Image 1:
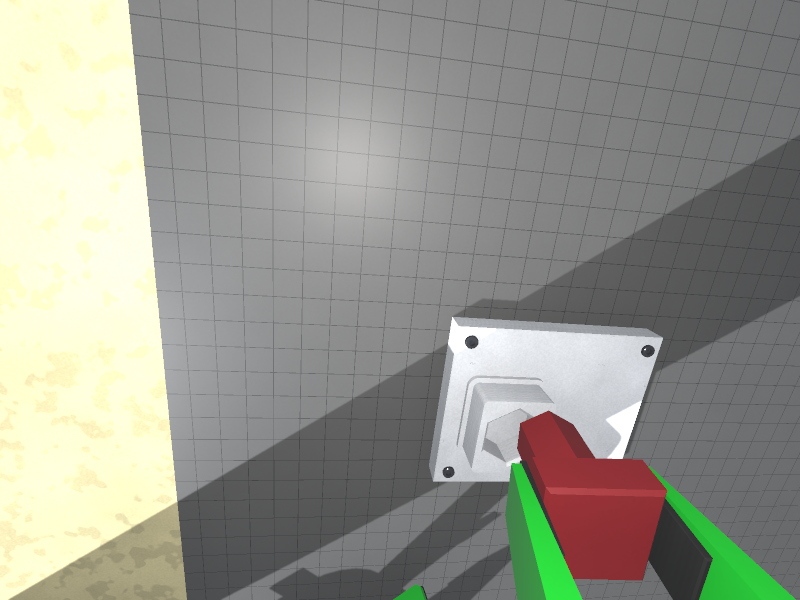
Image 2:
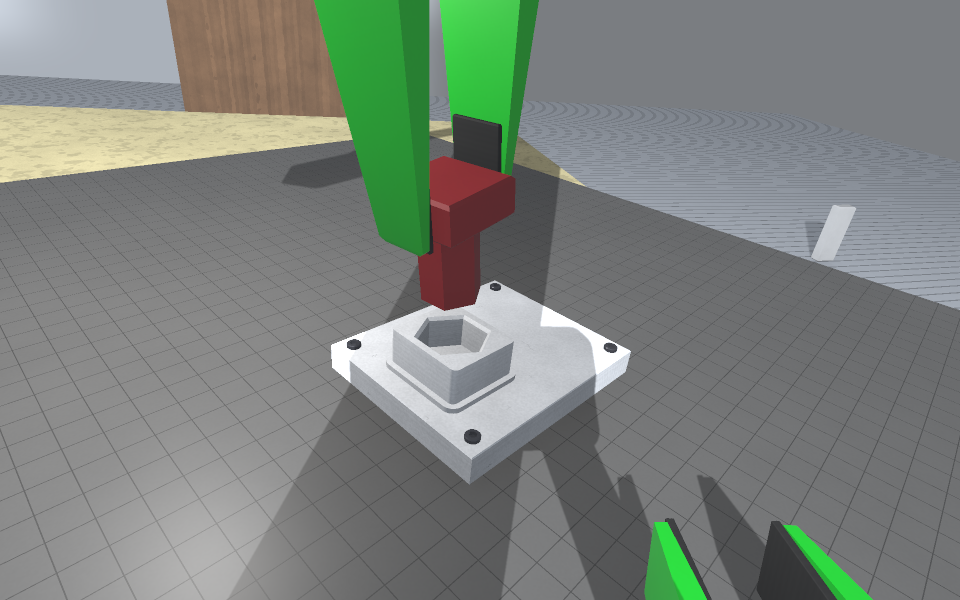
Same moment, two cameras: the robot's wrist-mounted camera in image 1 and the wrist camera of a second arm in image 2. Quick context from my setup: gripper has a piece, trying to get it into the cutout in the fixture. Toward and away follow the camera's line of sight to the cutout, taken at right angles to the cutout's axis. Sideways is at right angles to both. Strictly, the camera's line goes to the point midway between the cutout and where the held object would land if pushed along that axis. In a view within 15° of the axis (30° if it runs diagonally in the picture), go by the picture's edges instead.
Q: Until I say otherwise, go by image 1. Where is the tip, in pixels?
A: x=544, y=436
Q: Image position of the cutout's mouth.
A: x=513, y=438
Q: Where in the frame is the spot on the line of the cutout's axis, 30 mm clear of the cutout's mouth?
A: x=553, y=505
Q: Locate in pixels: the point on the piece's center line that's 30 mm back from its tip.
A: x=582, y=509
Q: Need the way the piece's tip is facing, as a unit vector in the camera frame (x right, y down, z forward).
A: [0.02, -0.31, 0.95]
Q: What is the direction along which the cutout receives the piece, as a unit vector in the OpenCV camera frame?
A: [-0.12, -0.32, 0.94]
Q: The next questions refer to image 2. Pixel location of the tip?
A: x=451, y=293
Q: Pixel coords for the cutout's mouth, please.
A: x=453, y=333
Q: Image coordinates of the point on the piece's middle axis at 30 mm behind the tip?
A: x=447, y=207
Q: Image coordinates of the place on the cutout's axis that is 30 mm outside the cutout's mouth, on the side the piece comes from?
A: x=460, y=246
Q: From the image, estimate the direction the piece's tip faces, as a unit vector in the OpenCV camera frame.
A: [0.01, 0.82, 0.57]
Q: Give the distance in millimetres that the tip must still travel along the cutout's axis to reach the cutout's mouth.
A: 9.2 mm
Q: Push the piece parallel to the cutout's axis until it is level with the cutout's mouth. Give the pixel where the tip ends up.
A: x=449, y=317
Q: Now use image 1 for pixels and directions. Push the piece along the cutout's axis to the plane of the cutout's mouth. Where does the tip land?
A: x=532, y=419
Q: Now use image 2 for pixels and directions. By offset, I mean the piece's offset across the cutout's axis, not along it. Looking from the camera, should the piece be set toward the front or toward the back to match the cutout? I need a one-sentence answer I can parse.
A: It should be set toward the front.
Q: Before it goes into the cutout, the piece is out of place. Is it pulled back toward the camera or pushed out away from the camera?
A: Pushed out
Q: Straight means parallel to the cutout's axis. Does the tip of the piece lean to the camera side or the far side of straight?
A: It leans to the far side, by 5°.
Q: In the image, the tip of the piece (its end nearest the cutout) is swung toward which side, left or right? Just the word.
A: right
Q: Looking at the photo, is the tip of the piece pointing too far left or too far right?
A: It's pointing too far right.
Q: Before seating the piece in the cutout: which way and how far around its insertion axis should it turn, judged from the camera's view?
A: clockwise 5°
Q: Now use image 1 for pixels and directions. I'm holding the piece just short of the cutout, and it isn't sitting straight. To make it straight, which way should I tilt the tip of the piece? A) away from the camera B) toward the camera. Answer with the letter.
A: B
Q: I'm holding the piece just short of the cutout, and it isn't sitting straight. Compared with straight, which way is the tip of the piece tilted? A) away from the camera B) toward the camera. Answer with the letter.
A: A
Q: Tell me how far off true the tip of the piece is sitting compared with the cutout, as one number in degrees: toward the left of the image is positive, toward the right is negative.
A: -6°
